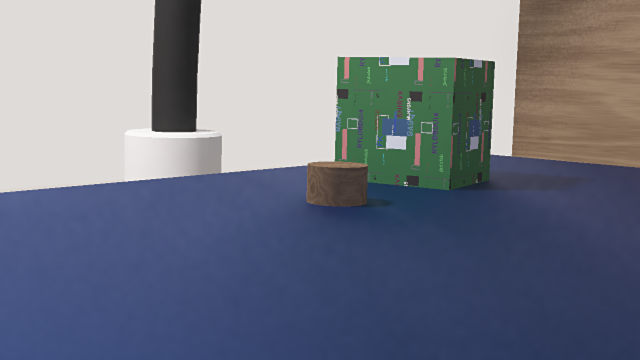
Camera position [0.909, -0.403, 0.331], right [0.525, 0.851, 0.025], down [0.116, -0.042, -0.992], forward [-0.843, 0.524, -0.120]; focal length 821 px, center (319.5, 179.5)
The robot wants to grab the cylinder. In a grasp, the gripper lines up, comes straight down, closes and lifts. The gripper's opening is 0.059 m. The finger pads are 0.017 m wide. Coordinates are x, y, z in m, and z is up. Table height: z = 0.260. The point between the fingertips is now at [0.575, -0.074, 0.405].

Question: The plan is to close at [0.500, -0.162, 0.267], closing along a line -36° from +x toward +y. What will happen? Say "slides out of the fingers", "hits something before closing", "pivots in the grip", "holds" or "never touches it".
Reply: slides out of the fingers
